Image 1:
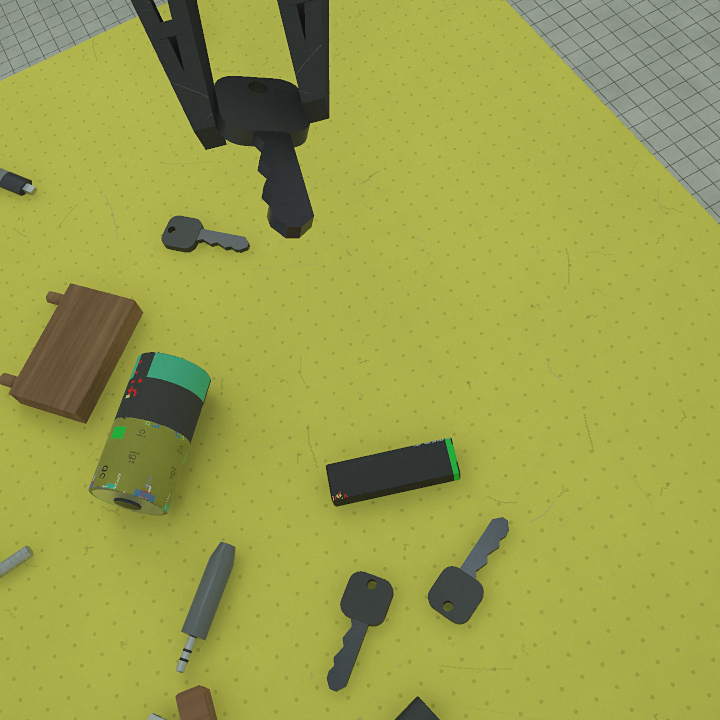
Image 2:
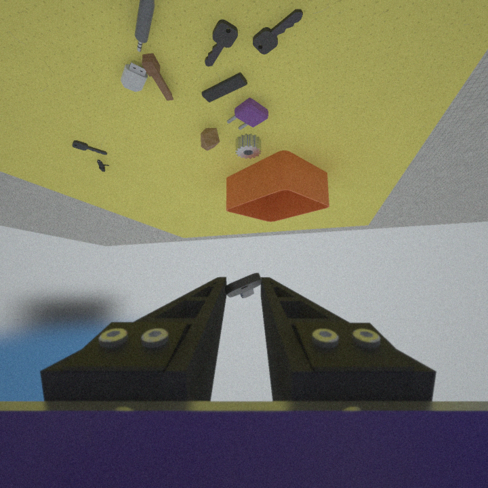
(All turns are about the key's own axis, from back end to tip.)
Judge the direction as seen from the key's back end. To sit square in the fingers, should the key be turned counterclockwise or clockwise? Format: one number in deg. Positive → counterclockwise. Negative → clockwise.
-23
